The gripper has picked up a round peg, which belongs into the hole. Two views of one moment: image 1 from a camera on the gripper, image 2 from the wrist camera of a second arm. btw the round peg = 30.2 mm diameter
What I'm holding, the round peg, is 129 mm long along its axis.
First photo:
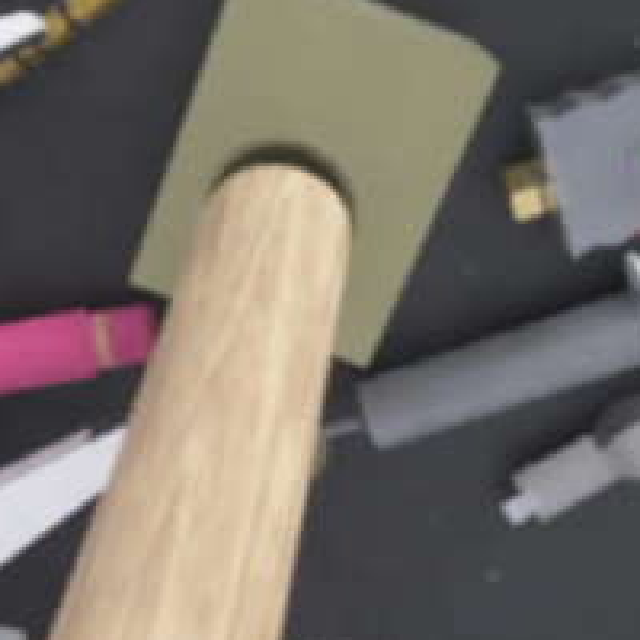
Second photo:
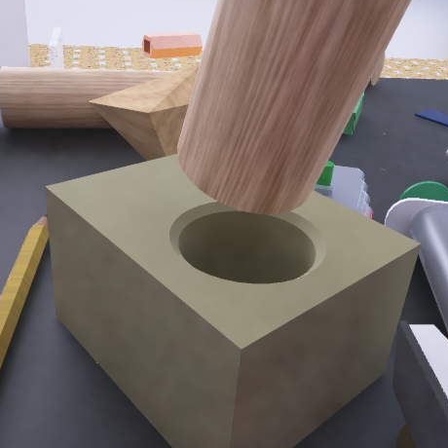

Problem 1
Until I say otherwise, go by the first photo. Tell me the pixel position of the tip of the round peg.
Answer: (276, 230)
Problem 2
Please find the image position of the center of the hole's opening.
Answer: (276, 219)
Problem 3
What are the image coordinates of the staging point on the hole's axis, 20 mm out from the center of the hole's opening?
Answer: (274, 245)
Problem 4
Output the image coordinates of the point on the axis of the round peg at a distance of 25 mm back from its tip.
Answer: (257, 303)
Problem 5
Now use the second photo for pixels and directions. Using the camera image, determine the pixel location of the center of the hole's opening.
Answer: (248, 236)
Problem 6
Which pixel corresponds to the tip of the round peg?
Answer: (246, 163)
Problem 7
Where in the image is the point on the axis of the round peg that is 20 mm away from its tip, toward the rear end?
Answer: (277, 83)
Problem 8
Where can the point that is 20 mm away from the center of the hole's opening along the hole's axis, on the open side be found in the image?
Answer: (257, 154)
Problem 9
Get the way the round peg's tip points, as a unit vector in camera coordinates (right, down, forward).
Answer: [-0.29, 0.71, 0.65]
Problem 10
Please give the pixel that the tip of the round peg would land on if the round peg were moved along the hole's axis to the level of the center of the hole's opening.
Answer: (239, 232)
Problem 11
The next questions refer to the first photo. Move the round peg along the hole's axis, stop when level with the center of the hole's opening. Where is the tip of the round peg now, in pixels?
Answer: (278, 208)
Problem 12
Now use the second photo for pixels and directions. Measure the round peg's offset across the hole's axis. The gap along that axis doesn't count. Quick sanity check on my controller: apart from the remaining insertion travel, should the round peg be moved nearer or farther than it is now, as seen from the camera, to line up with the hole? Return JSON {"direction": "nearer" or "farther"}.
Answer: {"direction": "nearer"}
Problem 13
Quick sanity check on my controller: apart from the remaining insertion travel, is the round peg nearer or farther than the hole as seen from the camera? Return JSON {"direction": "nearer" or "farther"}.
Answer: {"direction": "farther"}
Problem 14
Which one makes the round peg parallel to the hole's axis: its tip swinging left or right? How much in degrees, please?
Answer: Right, 13 degrees
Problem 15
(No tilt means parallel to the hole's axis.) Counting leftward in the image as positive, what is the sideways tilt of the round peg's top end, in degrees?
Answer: -13°
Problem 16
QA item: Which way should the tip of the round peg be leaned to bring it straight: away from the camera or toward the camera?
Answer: The tip should be leaned 14° toward the camera.
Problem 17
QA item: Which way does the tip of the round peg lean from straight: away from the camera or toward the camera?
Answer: The tip leans 14° away from the camera.
